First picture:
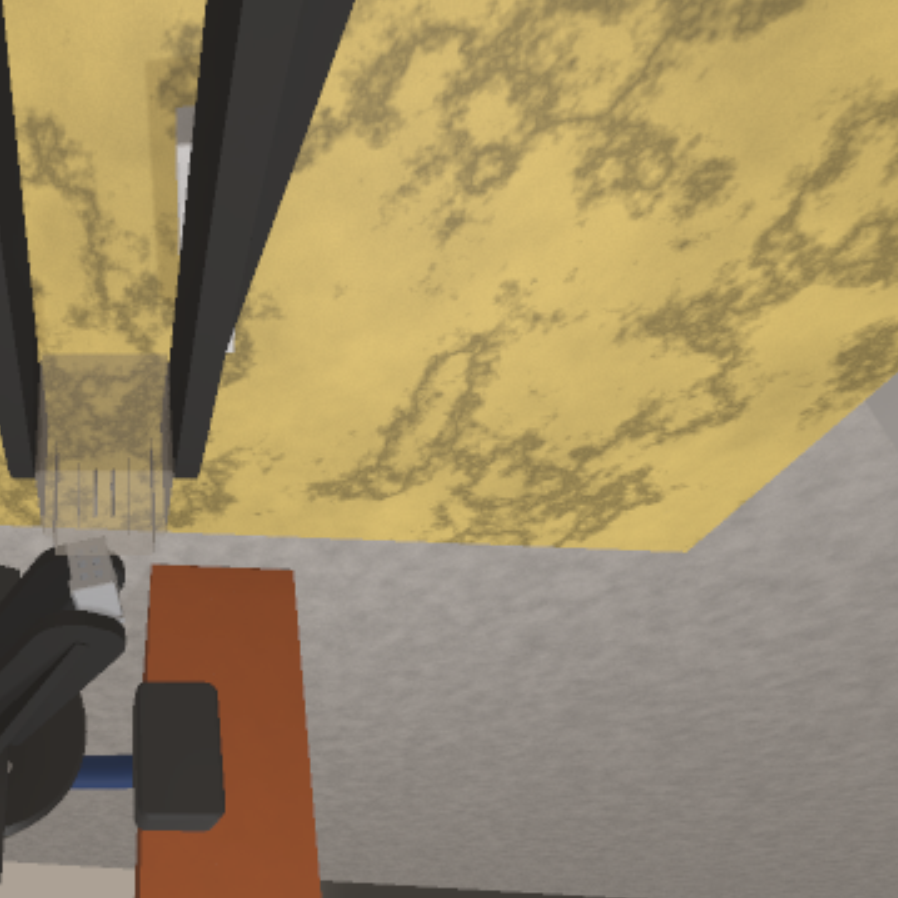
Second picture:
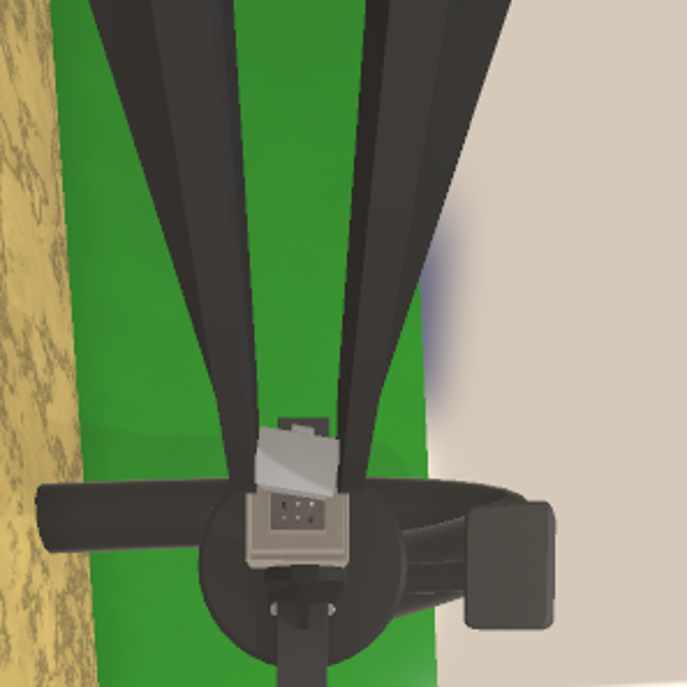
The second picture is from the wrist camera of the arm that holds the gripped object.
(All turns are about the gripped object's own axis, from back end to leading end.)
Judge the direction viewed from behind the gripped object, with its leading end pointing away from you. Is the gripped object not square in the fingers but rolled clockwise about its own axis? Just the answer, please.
Yes
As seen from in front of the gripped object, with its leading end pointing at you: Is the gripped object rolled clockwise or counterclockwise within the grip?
Counterclockwise
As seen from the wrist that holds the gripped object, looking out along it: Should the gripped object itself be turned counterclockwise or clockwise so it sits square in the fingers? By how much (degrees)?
9 degrees counterclockwise
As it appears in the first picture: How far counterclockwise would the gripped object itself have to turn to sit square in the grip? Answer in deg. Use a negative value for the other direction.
-9
